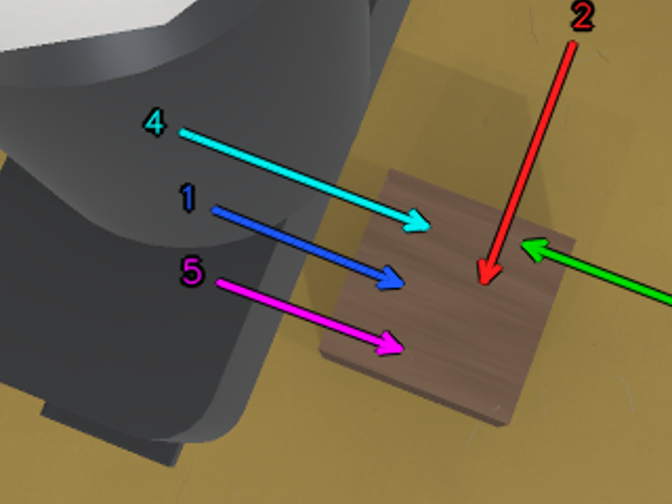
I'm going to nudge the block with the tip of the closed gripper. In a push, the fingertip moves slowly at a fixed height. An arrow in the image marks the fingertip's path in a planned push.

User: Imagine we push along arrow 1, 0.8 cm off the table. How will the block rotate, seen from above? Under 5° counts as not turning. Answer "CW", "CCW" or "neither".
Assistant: neither
